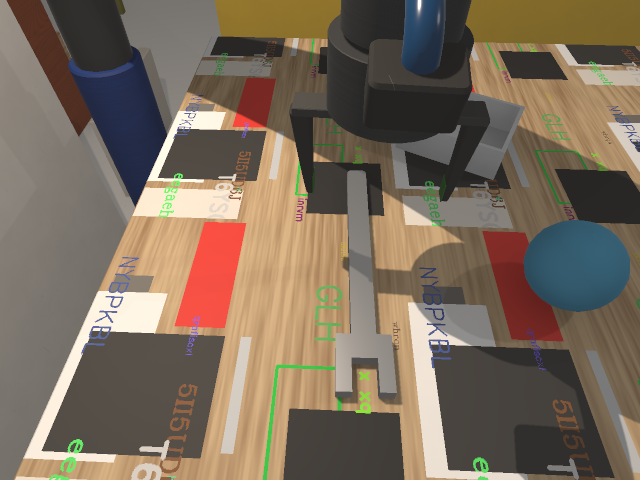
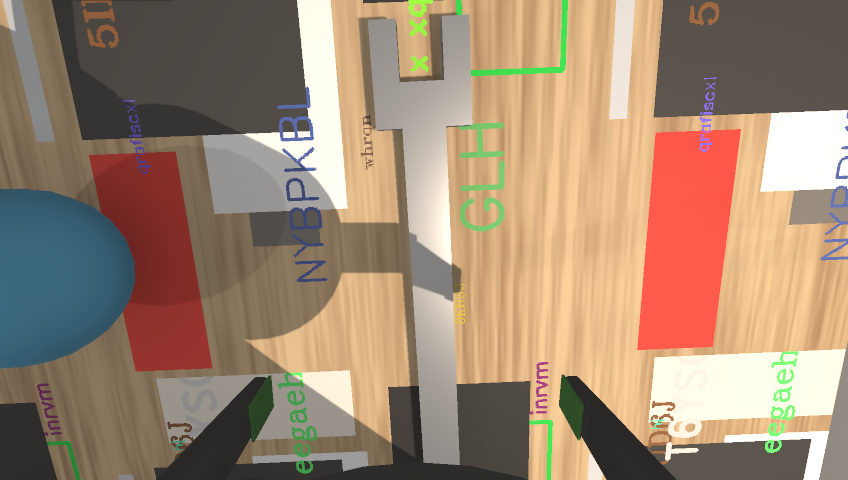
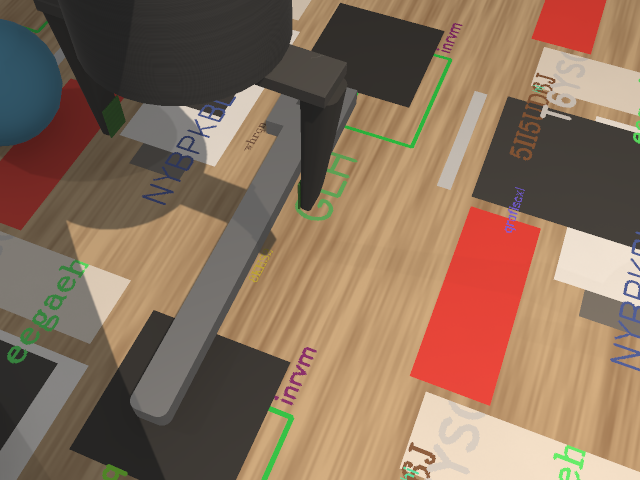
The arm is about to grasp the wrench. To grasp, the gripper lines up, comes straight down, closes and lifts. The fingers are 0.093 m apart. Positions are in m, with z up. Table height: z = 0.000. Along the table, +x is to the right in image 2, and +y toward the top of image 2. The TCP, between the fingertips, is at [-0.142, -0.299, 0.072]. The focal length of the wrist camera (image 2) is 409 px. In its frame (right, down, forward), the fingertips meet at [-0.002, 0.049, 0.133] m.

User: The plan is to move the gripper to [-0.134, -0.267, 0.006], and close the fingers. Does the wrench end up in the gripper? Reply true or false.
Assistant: true

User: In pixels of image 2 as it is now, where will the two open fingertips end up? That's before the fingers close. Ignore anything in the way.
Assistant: [335, 244] and [535, 245]

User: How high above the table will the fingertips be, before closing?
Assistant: 0.006 m

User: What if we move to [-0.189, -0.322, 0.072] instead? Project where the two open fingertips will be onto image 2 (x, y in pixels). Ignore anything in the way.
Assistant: [137, 451] and [417, 450]

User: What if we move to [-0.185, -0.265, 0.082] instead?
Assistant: [96, 302] and [430, 302]

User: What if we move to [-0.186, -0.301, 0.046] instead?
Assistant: [181, 356] and [424, 355]

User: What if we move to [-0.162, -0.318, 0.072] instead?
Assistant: [218, 442] and [497, 440]

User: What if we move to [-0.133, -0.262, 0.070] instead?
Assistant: [294, 277] and [596, 277]

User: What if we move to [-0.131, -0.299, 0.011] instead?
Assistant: [341, 314] and [539, 314]

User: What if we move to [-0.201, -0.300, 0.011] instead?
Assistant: [190, 317] and [390, 317]
